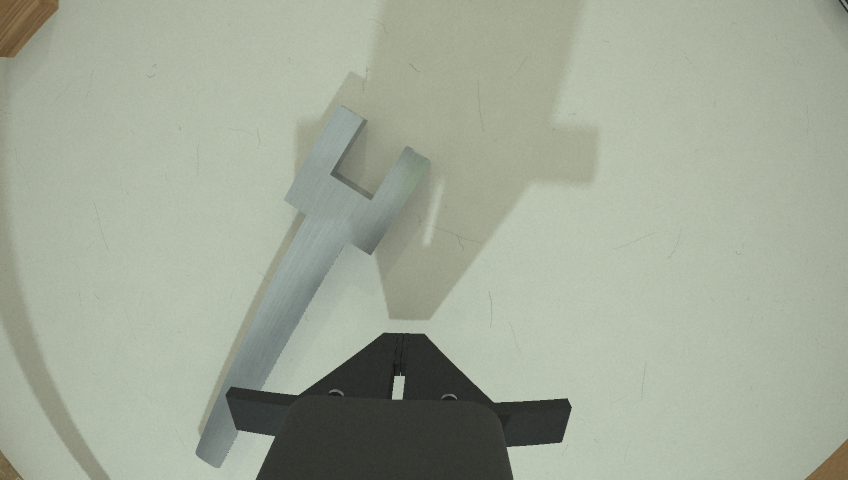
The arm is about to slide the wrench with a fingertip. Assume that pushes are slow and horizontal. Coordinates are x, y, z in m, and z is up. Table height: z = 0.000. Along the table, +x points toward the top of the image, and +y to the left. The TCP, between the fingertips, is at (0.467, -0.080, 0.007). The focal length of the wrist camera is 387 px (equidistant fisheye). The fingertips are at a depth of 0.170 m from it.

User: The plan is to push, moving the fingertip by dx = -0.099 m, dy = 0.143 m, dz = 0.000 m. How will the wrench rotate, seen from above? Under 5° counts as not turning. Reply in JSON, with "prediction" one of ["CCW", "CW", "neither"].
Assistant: {"prediction": "CW"}

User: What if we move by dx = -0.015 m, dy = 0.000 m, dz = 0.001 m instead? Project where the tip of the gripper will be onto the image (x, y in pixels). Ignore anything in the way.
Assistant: (404, 366)
